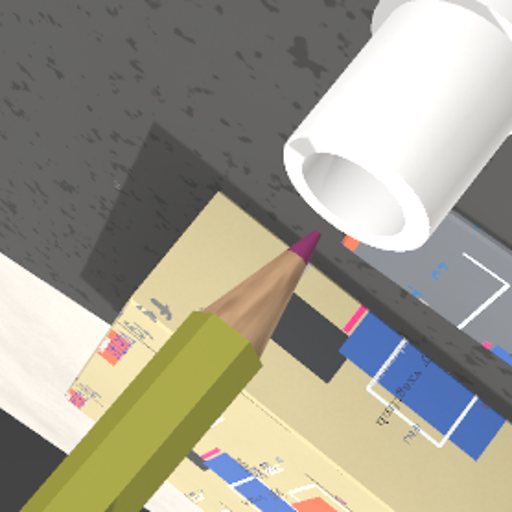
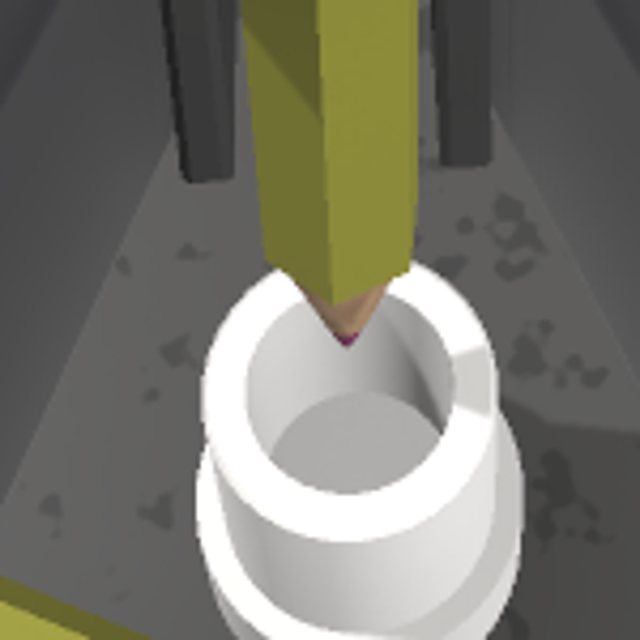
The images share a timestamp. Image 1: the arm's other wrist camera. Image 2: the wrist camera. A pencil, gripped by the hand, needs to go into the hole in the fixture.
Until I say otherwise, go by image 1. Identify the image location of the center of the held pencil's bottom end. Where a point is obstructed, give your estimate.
(317, 233)
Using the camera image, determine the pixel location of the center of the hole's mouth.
(352, 195)
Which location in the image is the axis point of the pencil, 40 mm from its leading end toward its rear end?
(95, 492)
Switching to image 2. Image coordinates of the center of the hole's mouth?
(349, 388)
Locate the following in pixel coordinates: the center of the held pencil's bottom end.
(346, 339)
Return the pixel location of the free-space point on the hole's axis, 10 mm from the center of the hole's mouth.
(344, 333)
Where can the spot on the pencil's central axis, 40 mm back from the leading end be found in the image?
(333, 35)
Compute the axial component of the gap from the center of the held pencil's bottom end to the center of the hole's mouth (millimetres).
5.8 mm
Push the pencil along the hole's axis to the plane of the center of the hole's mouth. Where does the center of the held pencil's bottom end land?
(349, 371)
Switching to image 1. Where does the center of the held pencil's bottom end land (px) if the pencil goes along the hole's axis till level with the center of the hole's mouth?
(346, 196)
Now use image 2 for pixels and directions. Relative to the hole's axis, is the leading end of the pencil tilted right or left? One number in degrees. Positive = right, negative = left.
-1
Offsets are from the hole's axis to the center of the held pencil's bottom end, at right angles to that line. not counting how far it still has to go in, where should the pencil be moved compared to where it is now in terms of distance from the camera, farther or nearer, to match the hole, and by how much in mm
nearer, 1.1 mm
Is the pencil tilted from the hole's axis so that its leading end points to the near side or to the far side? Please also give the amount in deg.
Near side, 3 degrees
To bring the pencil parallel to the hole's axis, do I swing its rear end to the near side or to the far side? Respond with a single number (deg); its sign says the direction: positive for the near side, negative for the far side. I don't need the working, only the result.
3
